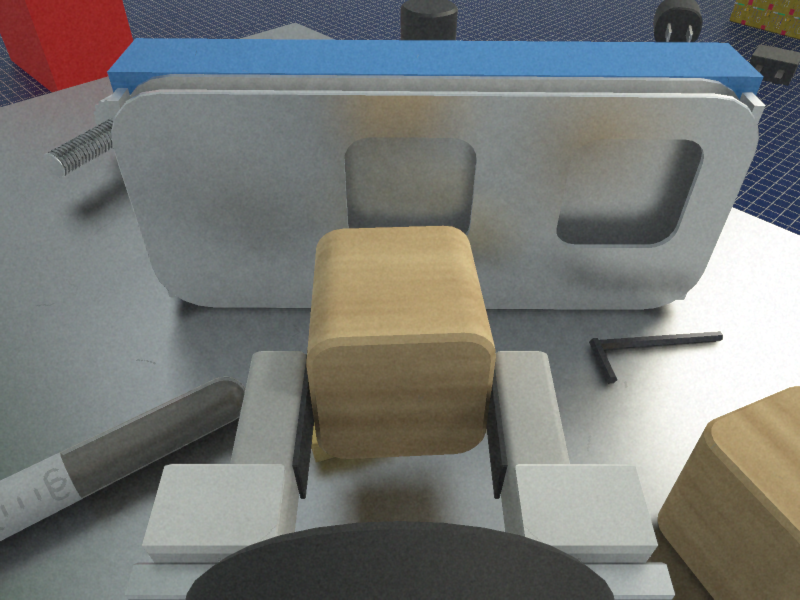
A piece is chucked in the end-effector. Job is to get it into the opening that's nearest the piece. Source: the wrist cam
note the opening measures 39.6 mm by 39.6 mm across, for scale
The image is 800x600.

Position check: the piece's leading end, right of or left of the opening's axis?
left

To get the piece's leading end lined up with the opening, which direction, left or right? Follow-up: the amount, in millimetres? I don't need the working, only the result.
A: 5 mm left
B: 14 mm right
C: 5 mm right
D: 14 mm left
C
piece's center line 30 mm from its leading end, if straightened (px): [392, 375]
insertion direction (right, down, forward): [0.00, -0.67, 0.74]
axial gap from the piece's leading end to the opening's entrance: 45 mm
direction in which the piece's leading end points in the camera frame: [-0.05, -0.64, 0.77]

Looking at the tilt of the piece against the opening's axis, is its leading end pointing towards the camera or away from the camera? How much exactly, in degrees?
away, 2°
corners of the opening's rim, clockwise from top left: [342, 137], [479, 138], [468, 247], [348, 246]

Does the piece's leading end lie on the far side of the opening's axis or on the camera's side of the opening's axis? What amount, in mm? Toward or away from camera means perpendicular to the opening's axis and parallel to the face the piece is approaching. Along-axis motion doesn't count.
camera's side, 2 mm

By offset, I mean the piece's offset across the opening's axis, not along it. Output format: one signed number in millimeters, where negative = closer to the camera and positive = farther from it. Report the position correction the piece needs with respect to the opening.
2
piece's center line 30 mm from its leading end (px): [399, 371]
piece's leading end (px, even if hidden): [393, 286]
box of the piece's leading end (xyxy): [319, 226, 466, 338]

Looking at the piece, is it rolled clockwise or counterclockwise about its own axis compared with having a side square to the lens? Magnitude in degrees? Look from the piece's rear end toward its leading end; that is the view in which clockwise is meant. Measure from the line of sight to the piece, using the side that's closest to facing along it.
clockwise, 3°
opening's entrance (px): [409, 195]

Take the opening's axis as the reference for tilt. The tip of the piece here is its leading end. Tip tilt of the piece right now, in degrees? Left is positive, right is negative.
+3°
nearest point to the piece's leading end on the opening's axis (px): [411, 290]
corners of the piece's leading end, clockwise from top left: [319, 230], [466, 226], [457, 334], [329, 338]

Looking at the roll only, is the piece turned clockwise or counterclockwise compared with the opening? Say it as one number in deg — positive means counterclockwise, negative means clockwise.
0
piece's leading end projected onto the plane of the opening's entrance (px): [394, 191]
